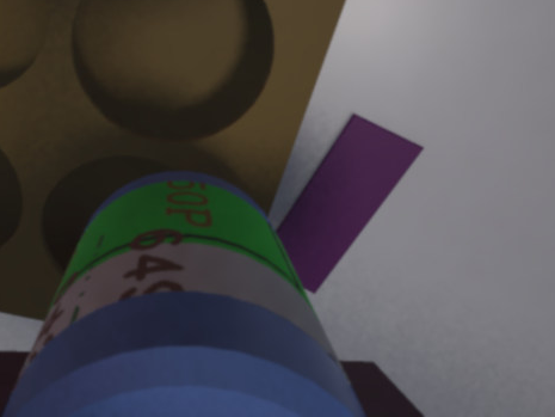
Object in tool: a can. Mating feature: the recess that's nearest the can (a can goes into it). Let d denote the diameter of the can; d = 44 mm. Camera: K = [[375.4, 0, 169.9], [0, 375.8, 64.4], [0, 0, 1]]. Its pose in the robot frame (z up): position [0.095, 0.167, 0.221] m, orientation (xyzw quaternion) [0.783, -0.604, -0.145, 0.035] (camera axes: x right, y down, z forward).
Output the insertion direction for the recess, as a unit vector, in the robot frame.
[0.00, 0.16, -0.99]
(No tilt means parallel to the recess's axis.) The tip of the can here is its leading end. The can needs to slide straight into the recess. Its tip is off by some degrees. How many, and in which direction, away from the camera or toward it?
9.8 degrees, away from the camera.
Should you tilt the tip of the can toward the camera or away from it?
toward
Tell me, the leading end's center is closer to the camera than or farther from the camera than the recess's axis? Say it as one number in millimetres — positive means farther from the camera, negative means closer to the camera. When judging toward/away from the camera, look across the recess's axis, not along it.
-5.7
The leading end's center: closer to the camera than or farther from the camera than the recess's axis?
closer
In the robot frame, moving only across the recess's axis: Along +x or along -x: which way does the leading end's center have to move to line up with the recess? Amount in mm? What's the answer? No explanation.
7.4 mm -x
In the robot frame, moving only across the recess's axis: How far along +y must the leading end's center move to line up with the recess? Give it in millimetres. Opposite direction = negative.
+11.9
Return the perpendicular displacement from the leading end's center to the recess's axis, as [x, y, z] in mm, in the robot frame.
[-7.4, 11.9, 2.0]
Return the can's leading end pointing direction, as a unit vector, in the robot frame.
[-0.17, 0.14, -0.98]
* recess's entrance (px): (127, 234)
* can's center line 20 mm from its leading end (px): (180, 341)
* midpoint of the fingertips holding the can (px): (182, 372)
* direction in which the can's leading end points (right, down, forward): [0.01, -0.10, 0.99]
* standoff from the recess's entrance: 14.3 mm
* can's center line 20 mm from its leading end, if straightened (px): (179, 358)
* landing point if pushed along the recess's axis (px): (179, 220)
